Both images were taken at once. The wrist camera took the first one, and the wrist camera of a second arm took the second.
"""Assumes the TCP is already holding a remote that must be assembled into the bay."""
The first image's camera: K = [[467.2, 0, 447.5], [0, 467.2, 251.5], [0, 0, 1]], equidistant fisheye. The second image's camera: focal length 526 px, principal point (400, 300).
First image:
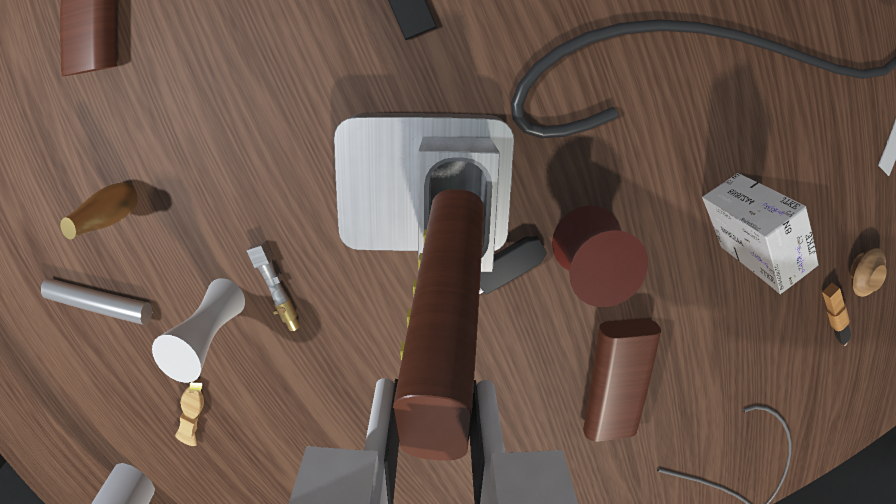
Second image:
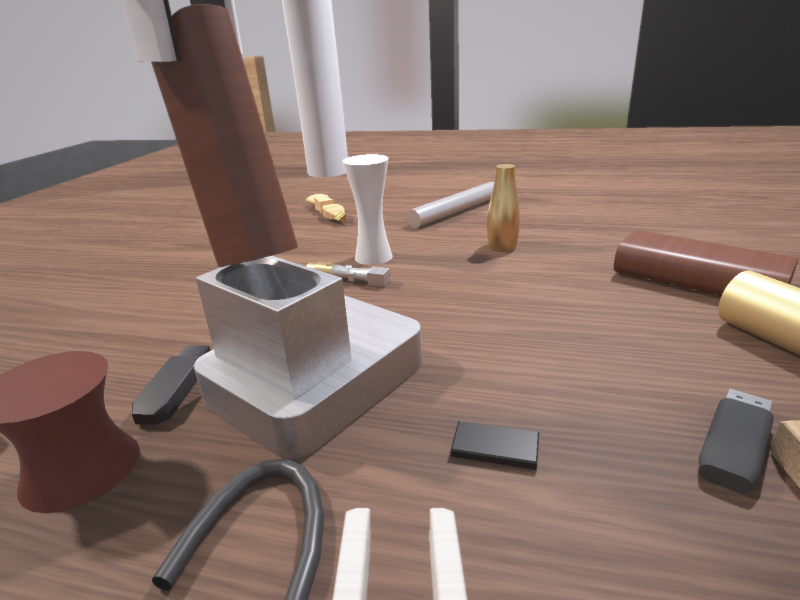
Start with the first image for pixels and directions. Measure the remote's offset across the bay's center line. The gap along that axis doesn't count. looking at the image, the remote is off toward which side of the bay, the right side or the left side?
the left side
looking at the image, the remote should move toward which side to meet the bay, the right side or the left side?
the right side
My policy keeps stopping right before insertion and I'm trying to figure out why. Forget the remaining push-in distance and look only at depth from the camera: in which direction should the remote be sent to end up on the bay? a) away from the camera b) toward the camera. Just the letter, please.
b
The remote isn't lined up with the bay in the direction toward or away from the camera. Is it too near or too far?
Too far
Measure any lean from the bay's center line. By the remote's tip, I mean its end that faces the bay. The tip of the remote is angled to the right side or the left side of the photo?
It is angled to the right side.
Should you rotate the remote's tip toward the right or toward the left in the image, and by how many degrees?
Toward the left, 7°
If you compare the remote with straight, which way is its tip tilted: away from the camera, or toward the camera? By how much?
Toward the camera, 19 degrees
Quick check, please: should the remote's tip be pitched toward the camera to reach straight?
No
